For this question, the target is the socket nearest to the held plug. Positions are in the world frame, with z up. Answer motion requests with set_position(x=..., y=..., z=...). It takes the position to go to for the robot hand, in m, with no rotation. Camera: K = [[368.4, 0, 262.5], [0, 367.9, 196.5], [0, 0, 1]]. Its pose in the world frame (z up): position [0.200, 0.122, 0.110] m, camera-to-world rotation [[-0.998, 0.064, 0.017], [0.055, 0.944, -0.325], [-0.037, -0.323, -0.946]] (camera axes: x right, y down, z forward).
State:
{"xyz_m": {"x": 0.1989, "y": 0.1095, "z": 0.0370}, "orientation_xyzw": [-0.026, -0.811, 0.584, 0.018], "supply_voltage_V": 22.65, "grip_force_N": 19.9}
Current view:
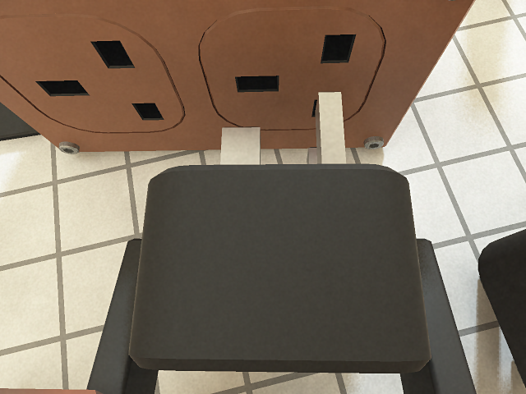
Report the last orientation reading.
[-0.026, -0.811, 0.584, 0.018]
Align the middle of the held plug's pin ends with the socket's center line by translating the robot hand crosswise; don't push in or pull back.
set_position(x=0.1957, y=0.1097, z=0.0342)
